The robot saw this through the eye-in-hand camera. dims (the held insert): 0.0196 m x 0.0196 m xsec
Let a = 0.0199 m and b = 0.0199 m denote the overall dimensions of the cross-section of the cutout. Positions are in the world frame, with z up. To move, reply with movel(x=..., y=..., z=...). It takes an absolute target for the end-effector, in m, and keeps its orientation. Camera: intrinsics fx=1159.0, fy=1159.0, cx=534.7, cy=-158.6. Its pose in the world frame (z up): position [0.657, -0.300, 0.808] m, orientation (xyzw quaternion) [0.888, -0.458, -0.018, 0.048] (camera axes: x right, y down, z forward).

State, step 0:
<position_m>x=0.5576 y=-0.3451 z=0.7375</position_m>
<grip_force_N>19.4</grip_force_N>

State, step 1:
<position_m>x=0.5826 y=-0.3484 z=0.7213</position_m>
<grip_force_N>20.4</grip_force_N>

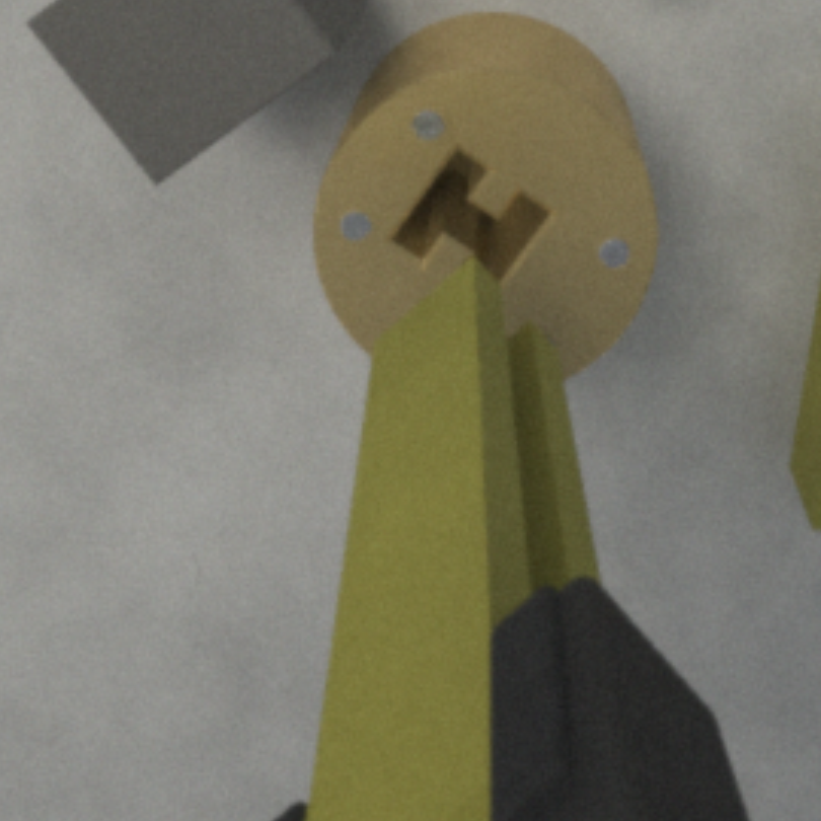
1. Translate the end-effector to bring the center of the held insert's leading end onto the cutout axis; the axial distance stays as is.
movel(x=0.5878, y=-0.3441, z=0.7213)
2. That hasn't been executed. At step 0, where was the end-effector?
x=0.5576 y=-0.3451 z=0.7375
